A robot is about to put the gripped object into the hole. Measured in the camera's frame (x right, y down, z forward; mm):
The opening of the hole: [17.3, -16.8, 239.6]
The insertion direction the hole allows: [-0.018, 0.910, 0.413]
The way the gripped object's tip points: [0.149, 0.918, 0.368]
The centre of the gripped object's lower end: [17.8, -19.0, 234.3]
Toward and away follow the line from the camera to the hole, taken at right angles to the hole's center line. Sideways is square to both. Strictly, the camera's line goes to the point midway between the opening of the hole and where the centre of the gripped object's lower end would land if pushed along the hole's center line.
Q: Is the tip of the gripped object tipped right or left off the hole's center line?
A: right

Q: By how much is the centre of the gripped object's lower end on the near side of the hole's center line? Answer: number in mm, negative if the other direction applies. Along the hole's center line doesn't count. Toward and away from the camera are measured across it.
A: 4

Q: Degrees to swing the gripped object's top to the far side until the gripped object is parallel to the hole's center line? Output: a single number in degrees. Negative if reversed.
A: -2

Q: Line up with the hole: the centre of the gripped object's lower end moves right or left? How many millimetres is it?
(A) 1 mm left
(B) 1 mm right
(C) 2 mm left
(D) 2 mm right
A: A
